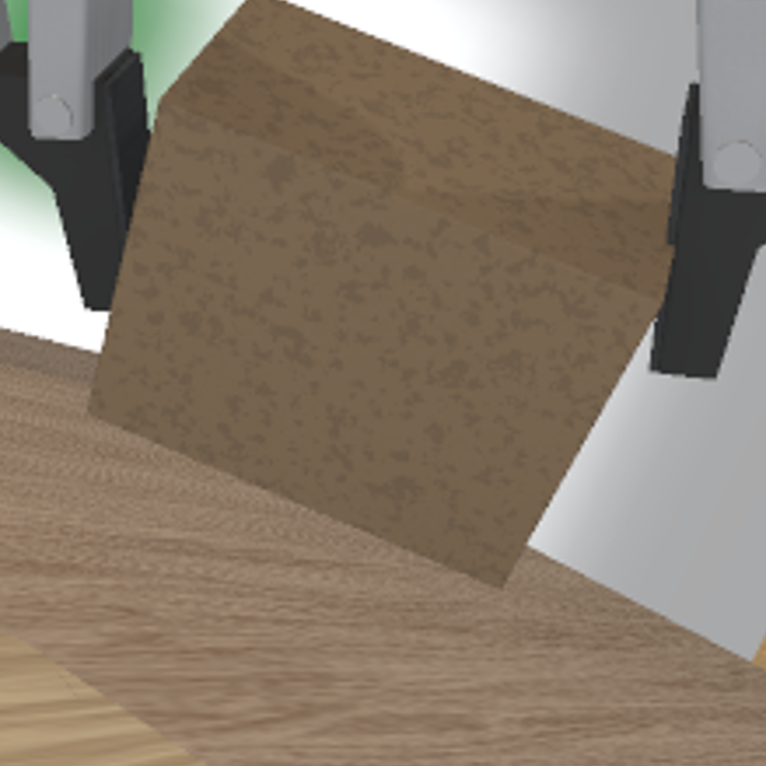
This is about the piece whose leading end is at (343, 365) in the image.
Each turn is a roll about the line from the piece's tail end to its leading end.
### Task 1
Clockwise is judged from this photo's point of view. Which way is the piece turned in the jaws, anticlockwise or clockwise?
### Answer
Clockwise

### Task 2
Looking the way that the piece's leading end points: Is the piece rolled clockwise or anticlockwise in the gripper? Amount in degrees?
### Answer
19° anticlockwise

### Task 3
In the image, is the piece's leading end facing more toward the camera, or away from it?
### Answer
Toward

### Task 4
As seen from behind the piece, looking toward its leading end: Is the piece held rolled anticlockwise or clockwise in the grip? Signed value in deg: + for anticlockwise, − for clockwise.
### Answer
19
